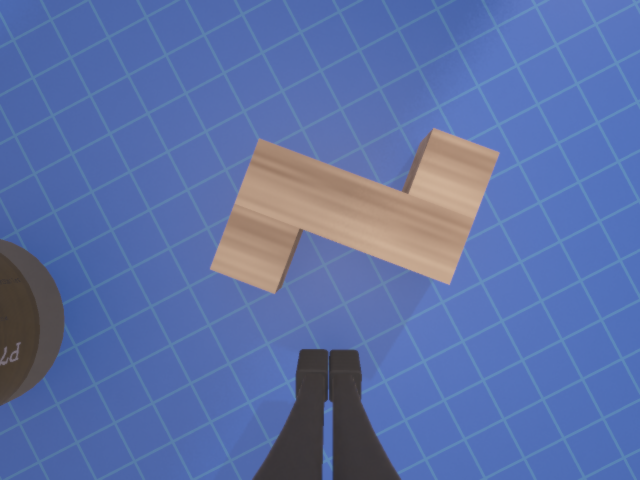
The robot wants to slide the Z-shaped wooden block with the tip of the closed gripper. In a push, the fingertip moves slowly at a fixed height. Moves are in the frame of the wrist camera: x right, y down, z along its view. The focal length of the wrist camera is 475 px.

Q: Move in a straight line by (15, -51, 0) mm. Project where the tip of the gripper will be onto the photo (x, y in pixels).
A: (373, 211)

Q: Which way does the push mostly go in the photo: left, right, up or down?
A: up

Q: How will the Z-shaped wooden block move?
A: It slides, and turns counterclockwise by about 20° (seen from above).

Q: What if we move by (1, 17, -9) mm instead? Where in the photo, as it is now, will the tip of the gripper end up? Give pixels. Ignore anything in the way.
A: (332, 424)

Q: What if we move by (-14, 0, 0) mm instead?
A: (287, 363)

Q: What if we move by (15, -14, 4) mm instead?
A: (371, 319)
